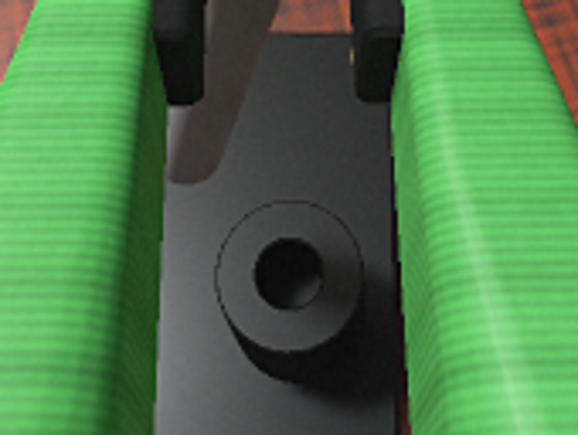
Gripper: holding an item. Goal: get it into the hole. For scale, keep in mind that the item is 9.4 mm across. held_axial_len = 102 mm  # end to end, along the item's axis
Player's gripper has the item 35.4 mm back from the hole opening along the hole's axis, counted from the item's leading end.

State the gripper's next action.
Swing the item's rear end 13° left and 6° farther from the camera, pivoting on its lower end. Shift the item 8 mm right and 9 mm closer to the camera. Then guide it straight in.
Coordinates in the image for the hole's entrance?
(289, 273)
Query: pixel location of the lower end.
(186, 148)
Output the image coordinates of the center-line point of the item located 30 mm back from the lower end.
(215, 48)
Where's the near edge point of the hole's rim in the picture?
(300, 305)
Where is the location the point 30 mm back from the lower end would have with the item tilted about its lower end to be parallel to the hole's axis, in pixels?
(143, 41)
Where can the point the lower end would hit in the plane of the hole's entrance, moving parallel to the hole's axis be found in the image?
(220, 233)
